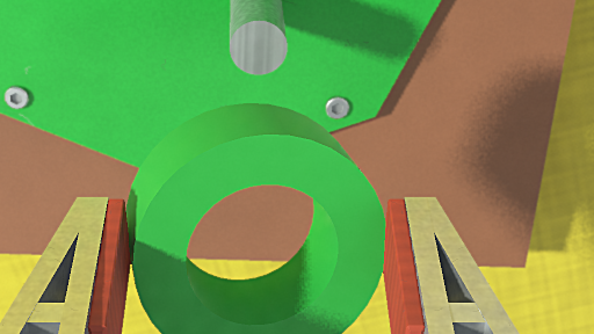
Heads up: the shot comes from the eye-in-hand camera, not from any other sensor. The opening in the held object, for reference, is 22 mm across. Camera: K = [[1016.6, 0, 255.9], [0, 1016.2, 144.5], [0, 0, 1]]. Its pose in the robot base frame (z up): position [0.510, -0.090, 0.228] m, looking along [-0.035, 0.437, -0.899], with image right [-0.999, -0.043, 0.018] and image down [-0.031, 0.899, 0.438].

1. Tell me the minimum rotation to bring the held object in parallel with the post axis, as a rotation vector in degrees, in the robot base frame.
[-6, 10, 0]

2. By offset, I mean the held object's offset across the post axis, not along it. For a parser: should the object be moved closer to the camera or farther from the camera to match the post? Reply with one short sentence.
It should be moved closer to the camera.

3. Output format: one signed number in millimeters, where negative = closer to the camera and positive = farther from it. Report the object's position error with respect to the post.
13.8

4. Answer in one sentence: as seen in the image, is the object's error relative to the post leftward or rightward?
Its error is leftward.

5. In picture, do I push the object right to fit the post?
Yes

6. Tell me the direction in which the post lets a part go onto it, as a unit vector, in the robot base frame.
[0.00, 0.00, -1.00]

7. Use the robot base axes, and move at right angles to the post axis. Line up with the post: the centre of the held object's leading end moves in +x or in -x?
-x

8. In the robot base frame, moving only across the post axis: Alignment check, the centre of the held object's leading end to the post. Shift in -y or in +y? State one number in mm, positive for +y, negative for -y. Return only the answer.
-14.0

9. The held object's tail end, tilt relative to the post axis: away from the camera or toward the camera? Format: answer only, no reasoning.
Toward

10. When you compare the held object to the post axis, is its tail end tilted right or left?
Right
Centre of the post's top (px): [258, 48]
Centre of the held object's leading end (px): [244, 215]
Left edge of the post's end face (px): [229, 49]
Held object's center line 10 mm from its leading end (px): [257, 243]
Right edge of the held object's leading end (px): [359, 203]
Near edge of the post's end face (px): [257, 20]
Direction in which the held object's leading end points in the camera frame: [-0.19, -0.34, 0.92]
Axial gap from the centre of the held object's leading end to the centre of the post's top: 36.4 mm
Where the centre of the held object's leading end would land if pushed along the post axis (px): [243, 118]
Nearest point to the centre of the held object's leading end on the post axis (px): [263, 134]
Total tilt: 12 deg
